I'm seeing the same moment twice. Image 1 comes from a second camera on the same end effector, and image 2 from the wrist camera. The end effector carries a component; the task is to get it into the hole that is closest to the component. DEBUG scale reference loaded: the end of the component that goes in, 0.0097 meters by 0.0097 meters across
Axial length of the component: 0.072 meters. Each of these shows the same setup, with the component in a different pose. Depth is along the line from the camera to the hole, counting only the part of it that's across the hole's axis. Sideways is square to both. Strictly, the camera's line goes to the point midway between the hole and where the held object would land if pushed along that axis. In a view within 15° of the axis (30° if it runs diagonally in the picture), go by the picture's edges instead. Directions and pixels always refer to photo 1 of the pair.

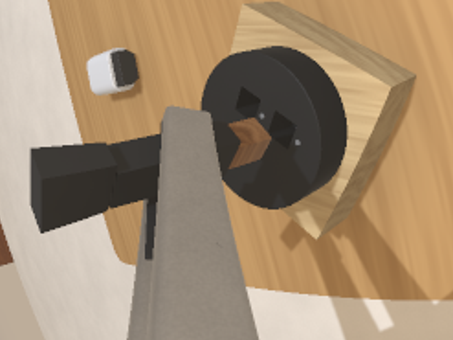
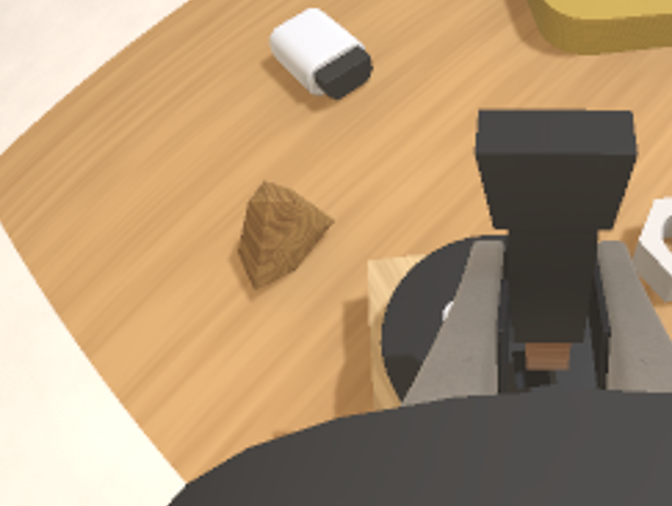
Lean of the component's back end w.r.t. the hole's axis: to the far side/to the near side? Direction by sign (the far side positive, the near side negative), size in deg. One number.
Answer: 5
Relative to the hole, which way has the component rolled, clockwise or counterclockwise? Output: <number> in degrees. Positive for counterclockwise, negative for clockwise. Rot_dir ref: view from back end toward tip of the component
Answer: -9
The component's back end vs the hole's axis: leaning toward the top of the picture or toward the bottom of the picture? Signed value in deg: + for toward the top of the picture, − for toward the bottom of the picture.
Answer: 3
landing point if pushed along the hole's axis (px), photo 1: (286, 127)

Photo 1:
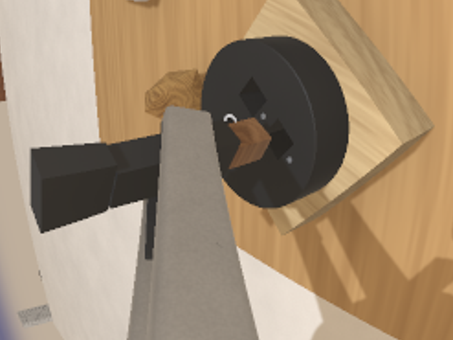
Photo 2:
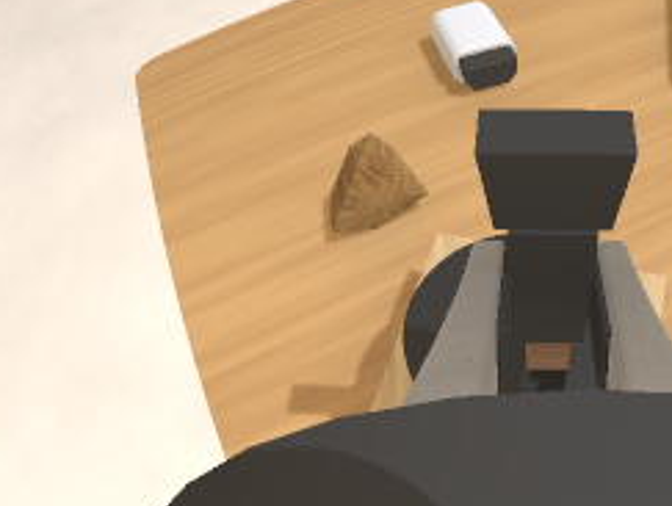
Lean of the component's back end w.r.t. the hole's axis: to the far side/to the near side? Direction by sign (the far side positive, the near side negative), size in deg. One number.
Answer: 0
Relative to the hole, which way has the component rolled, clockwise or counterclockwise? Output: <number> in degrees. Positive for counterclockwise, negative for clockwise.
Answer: 13
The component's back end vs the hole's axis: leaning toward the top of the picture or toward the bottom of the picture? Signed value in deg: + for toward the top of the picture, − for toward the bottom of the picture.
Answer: 0
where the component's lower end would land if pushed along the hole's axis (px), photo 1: (273, 133)
